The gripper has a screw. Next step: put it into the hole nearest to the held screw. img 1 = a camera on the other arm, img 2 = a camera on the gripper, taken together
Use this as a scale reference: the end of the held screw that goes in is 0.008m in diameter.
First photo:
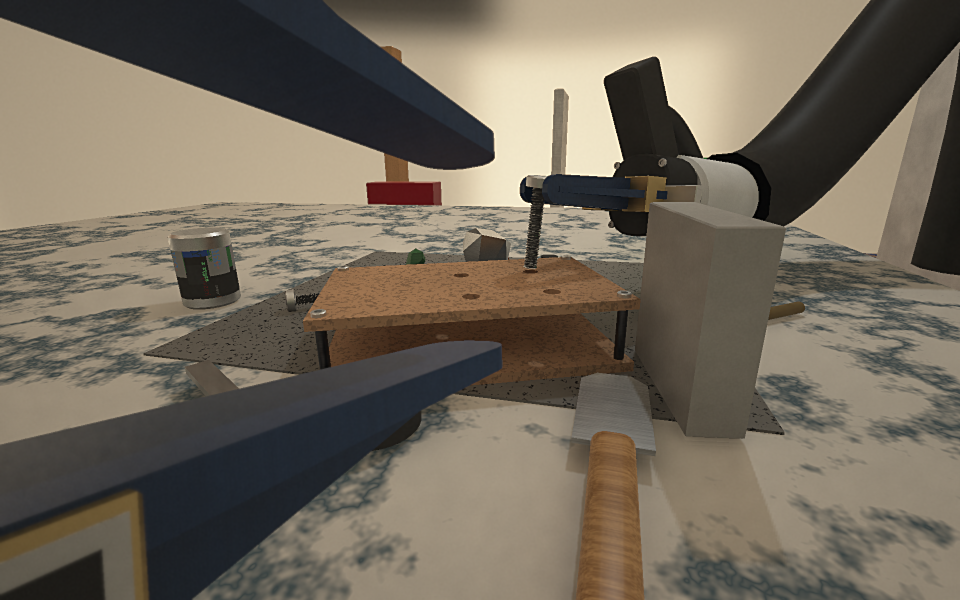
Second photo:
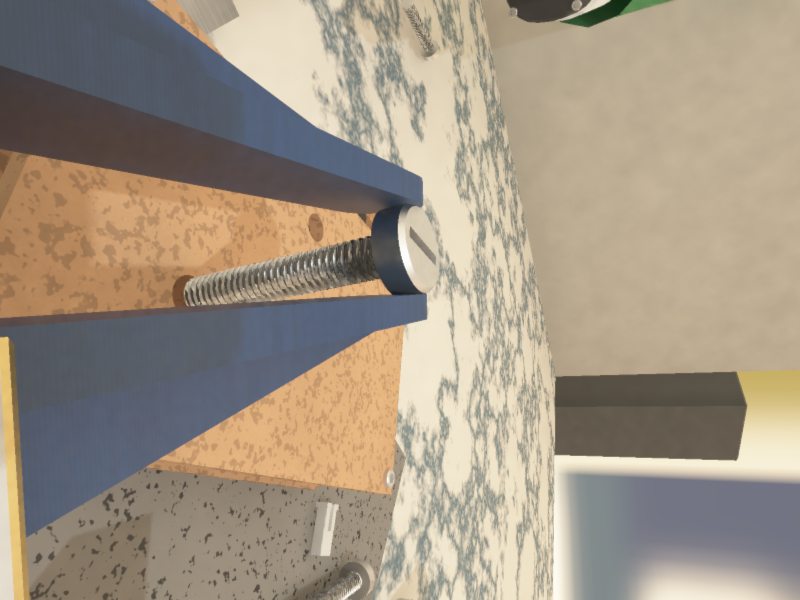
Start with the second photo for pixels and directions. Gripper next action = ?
Tilt the screw's tail end 4.3° down in the image and 2.9° away from the camera, pivoting on its tip. Then push it straight in.
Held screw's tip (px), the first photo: (530, 267)
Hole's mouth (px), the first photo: (530, 271)
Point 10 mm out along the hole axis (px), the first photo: (530, 254)
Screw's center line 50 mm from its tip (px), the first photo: (540, 179)
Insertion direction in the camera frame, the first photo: [0.01, 0.95, 0.30]
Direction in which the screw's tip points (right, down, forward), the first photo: [-0.07, 0.94, 0.33]
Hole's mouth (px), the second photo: (189, 295)
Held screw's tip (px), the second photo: (197, 296)
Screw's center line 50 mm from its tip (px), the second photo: (413, 248)
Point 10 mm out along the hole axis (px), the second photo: (226, 291)
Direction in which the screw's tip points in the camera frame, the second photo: [-0.89, 0.15, 0.43]
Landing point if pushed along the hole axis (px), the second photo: (189, 297)
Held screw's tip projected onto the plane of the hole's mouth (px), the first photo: (530, 271)
